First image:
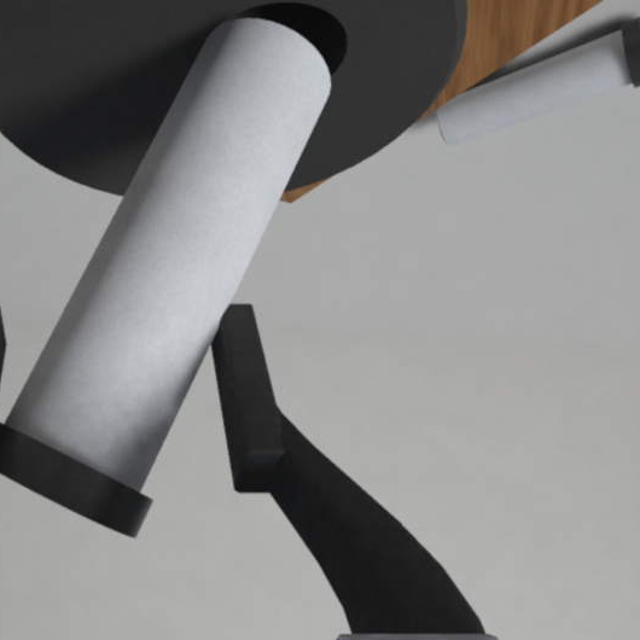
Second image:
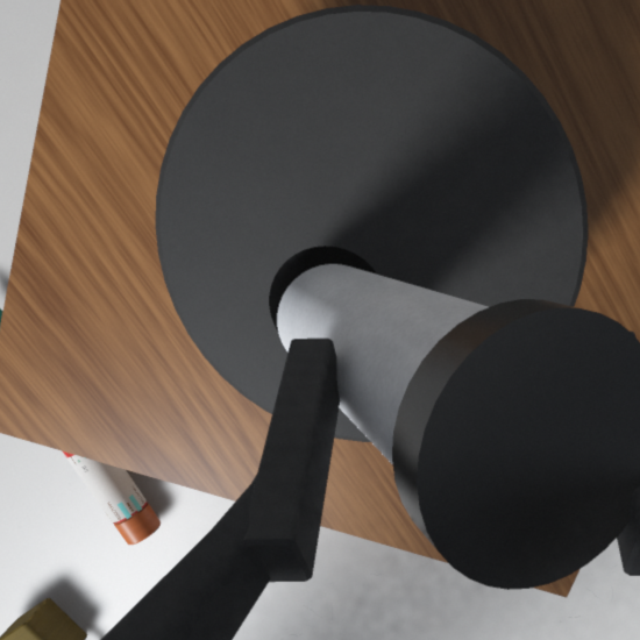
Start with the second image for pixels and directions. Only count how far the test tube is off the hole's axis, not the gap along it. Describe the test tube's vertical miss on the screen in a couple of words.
Too far down

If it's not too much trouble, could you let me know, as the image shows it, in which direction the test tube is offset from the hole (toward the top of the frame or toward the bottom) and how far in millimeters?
Toward the bottom of the frame, 3 mm

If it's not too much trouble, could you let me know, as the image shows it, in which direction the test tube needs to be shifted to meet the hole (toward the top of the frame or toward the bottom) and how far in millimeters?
Toward the top of the frame, 3 mm

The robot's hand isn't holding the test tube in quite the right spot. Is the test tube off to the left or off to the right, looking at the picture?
It's off to the right.

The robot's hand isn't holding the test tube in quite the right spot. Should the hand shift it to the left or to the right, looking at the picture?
It should shift it to the left.

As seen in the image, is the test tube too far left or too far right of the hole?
Too far right

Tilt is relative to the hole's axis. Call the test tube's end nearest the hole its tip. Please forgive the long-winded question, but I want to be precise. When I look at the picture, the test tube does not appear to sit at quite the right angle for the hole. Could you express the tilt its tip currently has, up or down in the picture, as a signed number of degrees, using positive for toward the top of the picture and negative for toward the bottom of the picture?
-2°

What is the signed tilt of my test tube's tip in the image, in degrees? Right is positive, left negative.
-23°

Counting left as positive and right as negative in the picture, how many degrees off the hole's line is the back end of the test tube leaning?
-23°

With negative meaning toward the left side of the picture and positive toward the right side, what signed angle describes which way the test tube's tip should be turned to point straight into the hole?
+23°
